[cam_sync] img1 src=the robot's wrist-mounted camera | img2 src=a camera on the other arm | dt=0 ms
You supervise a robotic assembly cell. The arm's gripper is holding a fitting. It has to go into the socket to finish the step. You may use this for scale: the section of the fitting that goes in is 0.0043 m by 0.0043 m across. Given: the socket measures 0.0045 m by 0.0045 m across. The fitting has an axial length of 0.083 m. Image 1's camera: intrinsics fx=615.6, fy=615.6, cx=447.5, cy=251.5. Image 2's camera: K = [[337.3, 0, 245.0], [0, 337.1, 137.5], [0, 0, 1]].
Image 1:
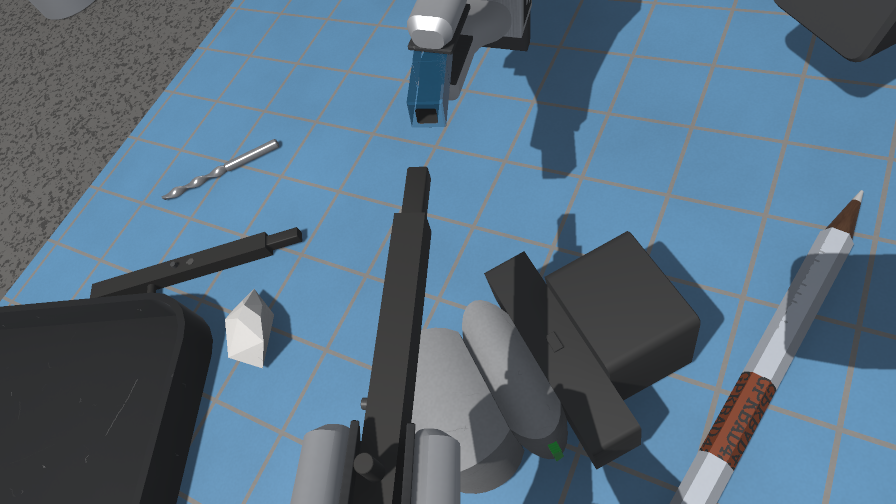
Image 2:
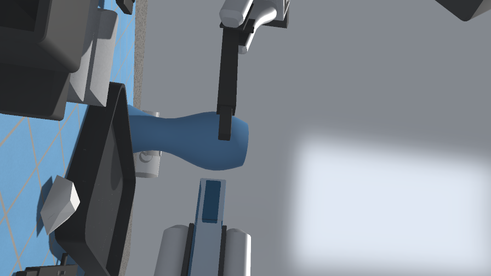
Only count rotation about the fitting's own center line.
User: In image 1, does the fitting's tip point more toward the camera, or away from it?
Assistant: away
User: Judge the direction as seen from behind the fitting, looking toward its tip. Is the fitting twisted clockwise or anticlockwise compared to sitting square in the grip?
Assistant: anticlockwise
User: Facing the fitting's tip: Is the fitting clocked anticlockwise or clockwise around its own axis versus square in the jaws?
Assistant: clockwise
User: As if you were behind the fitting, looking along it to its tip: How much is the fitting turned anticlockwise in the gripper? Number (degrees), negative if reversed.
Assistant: 13
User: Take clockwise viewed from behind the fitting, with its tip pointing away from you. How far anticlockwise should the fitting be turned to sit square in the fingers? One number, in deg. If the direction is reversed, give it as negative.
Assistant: -13
